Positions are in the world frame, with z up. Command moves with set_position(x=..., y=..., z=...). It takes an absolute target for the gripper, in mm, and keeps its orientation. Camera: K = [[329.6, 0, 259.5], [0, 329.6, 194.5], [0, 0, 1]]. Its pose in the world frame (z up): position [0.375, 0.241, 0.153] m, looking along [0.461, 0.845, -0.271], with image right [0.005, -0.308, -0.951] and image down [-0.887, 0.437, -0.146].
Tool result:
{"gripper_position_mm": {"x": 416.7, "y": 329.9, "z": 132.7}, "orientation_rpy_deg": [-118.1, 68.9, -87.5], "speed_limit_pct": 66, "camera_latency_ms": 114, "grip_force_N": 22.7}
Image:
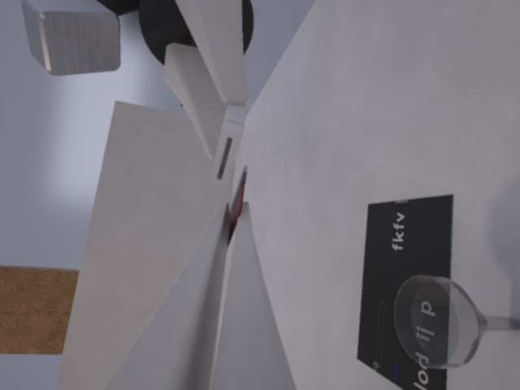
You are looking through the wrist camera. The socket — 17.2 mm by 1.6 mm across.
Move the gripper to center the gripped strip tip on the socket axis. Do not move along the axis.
set_position(x=420.6, y=322.5, z=139.7)
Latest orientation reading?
[-118.1, 68.9, -87.5]
